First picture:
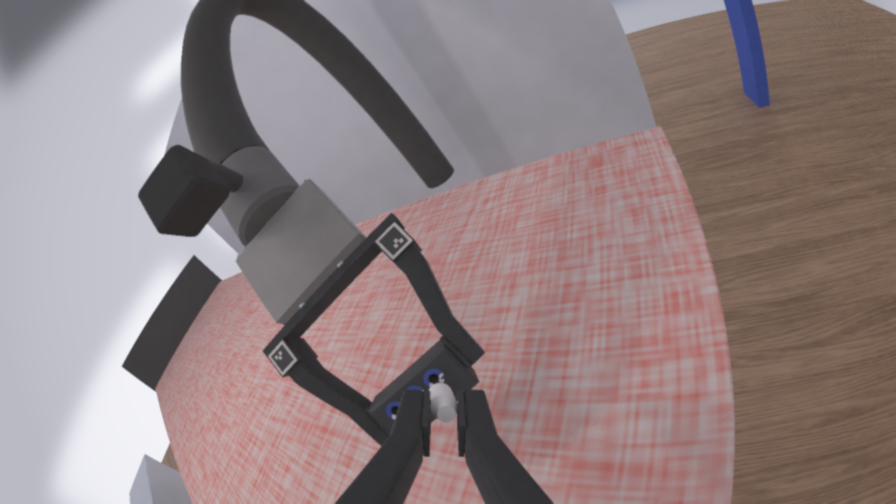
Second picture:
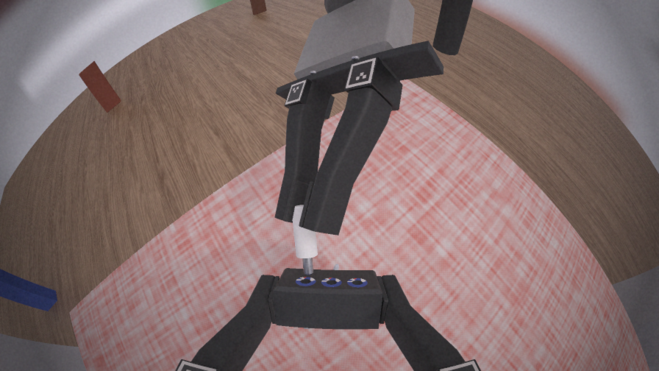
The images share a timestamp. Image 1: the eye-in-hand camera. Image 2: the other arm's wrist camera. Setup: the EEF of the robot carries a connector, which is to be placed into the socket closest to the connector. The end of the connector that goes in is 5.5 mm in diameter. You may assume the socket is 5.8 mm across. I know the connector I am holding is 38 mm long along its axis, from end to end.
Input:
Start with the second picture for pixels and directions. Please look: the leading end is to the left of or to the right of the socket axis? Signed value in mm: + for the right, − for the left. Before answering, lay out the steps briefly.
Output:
Leading end at (308,273), socket at (305,281)
Gap along the axis ≈ 2.7 mm
Pushed straight in, it lands at (309,278)
Its miss has a component of 3.4 px to the right
Scale that way ≈ 1.85 px/mm
Offset = 3.4 / 1.85 = 1.8 mm
Answer: 1.8
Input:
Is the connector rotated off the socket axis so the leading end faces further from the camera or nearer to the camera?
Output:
Nearer
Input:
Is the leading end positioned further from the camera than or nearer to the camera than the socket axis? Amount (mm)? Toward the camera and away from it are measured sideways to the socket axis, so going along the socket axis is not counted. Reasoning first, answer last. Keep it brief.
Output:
The second picture: leading end at (308,273), socket at (305,281)
The first picture: leading end at (437,387), socket at (433,378)
Let g be the gap along the axis, d the offset away from the second picture's camera, and s the offset to the right in the second picture
s ≈ 1.8 mm
In the second picture it looks 4.3 mm out along the axis: 0.89 g + 0.45 d = 4.3
In the first picture it looks 2.1 mm across the axis (right is positive): 0.78 d - 0.63 s = 2.1
Solving: g = 2.7 mm, d = 4.1 mm
Answer: 4.1 mm further
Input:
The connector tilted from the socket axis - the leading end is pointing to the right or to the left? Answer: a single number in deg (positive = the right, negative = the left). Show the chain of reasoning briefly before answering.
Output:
Leading end at (308,273)
30 mm back along its center line: (303,220)
If it were straight, that would be at (308,220)
The difference has a component of 4.8 px to the left
At about 1.94 px/mm, that's 4.8 / 1.94 = 2.5 mm
Its rear end leans asin(2.5 / 30) = 5° that way, so its leading end points to the right
Answer: 5
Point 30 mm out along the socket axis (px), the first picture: (433,399)
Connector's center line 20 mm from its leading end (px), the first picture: (441,400)
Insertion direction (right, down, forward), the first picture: [-0.04, 0.07, 1.00]
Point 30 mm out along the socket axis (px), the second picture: (304,227)
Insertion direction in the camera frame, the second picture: [-0.01, 1.00, 0.08]
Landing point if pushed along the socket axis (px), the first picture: (437,385)
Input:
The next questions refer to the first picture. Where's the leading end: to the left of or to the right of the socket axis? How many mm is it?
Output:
2.0 mm right
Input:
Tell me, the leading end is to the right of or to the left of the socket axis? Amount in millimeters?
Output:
2.0 mm right
